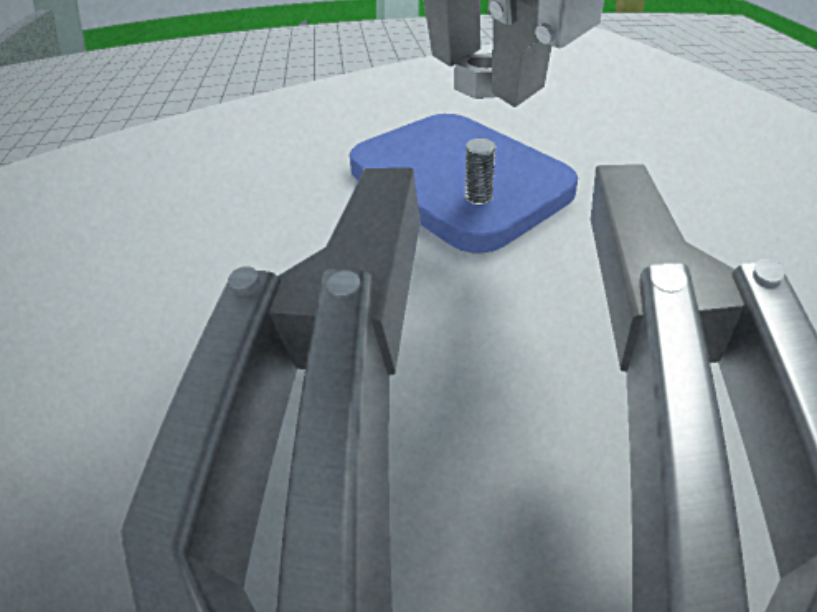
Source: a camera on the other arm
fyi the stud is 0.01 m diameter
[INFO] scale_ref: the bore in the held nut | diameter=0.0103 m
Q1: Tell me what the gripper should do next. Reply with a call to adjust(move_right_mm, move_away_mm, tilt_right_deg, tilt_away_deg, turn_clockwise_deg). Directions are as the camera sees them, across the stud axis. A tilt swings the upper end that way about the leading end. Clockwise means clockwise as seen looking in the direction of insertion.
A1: adjust(-0.1, 0.0, 0, 0, 0)
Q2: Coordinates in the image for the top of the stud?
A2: [480, 144]
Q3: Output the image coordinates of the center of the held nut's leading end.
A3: [483, 88]
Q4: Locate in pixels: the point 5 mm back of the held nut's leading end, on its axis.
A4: [483, 72]
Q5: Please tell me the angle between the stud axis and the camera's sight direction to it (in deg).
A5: 62°
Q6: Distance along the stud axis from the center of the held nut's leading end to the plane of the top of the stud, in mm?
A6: 20 mm
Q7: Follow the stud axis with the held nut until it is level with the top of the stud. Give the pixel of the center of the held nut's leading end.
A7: [480, 144]
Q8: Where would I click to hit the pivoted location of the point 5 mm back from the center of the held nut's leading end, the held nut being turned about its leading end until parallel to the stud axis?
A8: [483, 72]
